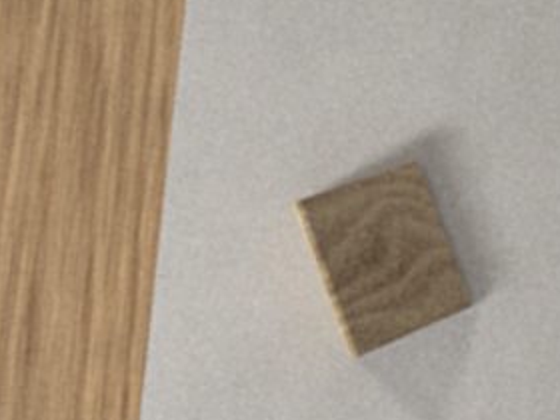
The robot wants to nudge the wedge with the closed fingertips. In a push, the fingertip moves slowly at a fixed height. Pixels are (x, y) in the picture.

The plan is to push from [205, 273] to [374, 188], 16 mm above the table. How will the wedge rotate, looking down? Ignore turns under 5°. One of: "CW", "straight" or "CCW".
CW
